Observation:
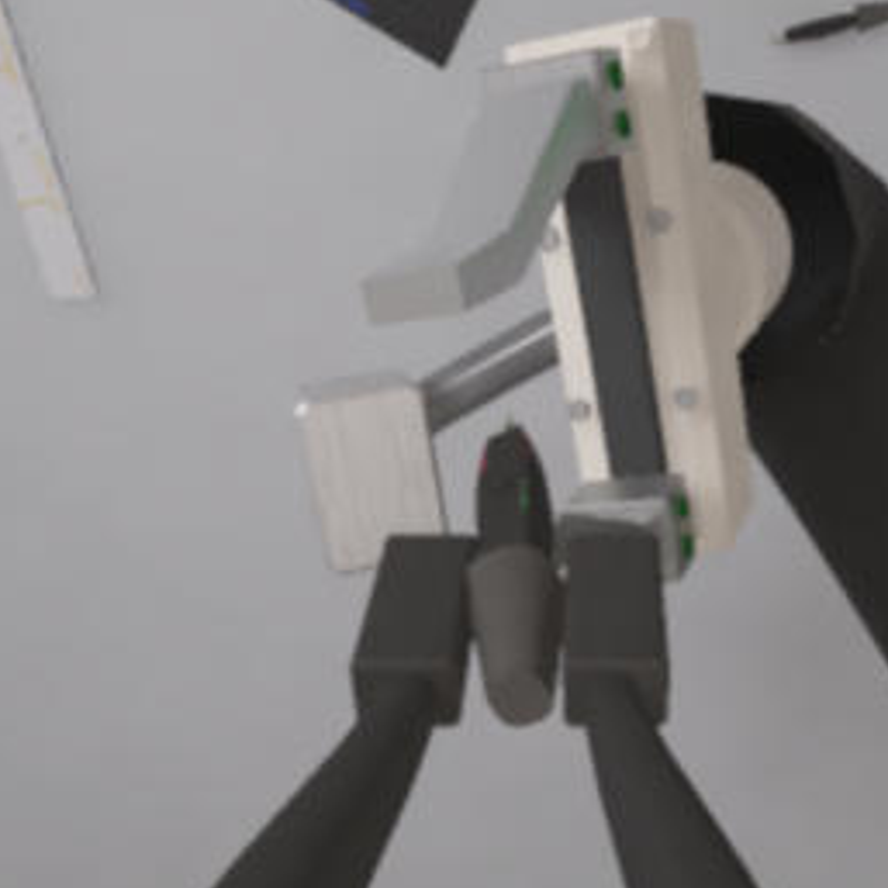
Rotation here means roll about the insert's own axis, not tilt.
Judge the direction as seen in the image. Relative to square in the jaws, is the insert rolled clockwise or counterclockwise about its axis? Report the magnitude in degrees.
counterclockwise, 25.0°
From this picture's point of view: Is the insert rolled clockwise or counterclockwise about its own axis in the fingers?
counterclockwise
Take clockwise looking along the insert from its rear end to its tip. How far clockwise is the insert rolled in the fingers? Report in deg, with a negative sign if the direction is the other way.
-25.0
